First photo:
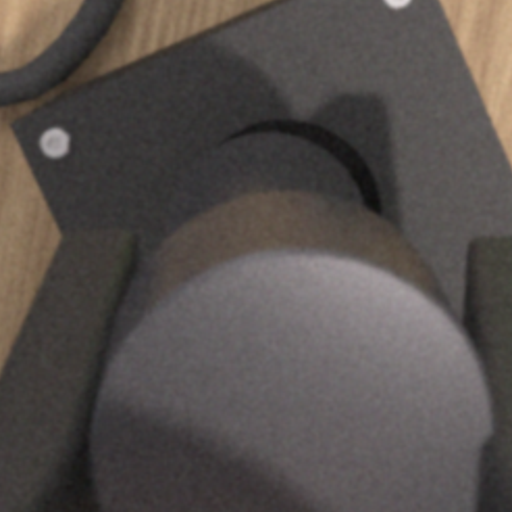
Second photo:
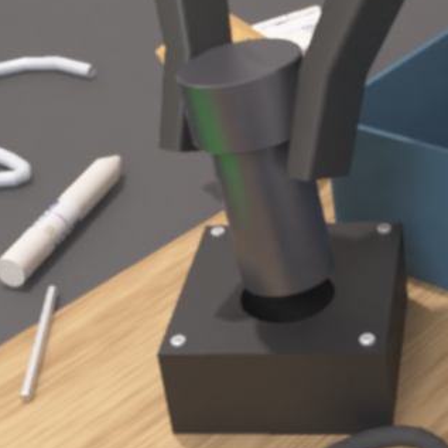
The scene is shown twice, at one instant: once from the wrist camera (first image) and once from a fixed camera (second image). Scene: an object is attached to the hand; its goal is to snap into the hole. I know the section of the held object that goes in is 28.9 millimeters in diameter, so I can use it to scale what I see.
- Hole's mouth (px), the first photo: (285, 215)
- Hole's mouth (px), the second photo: (287, 294)
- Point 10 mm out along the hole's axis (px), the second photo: (283, 267)
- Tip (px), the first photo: (267, 230)
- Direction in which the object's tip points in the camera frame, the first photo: [-0.12, -0.11, 0.99]
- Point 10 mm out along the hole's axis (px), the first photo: (279, 233)
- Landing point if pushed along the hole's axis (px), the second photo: (292, 296)
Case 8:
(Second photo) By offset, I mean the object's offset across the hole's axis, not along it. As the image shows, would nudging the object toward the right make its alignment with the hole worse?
Yes
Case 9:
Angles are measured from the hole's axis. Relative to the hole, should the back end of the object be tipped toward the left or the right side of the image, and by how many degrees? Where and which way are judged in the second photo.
Toward the right side, 5 degrees
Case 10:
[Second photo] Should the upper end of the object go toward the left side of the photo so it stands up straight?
No
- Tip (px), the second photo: (288, 271)
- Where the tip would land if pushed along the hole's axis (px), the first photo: (272, 214)
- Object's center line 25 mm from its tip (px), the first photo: (275, 287)
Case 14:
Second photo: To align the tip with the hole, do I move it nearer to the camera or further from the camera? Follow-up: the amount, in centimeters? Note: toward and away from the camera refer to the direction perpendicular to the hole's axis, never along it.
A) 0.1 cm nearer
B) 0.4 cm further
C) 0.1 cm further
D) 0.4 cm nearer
C
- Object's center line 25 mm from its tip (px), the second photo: (271, 198)
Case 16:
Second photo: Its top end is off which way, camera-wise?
Away from the camera.
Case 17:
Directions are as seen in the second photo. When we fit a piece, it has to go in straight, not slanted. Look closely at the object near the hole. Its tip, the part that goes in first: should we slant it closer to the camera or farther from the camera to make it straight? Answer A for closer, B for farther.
B
